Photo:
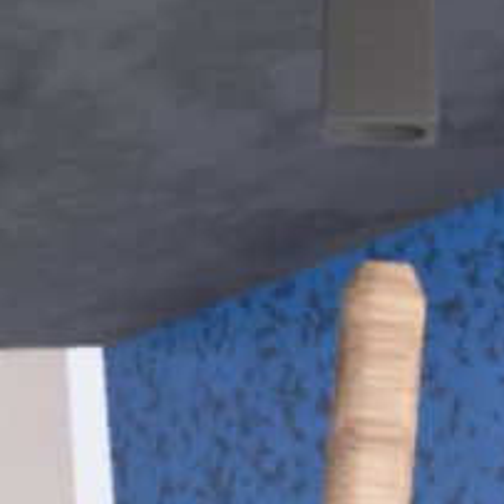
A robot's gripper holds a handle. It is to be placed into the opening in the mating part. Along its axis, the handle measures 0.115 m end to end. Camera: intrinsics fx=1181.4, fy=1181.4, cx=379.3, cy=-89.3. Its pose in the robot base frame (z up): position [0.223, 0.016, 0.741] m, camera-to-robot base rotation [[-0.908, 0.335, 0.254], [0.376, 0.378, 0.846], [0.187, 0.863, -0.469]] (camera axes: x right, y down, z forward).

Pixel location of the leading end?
[386, 263]

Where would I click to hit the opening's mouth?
[379, 133]

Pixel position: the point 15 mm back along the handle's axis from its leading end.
[375, 387]

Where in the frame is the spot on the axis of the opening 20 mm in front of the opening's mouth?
[379, 291]

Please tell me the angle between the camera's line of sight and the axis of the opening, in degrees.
74

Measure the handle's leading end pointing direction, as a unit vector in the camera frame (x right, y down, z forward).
[0.09, -0.94, 0.32]

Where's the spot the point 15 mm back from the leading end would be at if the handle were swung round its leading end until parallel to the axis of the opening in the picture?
[386, 387]

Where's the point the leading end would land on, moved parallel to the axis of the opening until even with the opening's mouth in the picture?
[386, 143]

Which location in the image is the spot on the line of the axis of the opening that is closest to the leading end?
[379, 256]

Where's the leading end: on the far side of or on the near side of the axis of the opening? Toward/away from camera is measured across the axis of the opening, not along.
far side

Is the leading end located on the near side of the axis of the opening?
no

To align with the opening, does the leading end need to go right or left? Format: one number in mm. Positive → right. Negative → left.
-1

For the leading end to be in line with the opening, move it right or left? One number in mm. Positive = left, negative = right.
1

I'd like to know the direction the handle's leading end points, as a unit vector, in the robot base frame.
[-0.32, -0.05, -0.95]

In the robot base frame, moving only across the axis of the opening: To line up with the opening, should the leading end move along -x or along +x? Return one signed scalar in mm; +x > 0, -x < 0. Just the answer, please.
-1

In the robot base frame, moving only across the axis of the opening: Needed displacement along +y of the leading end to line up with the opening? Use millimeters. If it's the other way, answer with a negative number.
-5

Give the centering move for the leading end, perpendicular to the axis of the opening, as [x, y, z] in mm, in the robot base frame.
[-1.1, -4.9, 0.0]

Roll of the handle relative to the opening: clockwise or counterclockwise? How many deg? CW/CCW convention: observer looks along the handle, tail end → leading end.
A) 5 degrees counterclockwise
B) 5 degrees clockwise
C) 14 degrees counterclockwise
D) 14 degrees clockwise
D

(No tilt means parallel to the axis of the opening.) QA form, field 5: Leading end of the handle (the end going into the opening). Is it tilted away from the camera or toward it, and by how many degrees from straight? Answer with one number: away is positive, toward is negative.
-7°

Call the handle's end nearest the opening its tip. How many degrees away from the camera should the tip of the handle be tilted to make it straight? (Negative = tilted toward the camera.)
7°
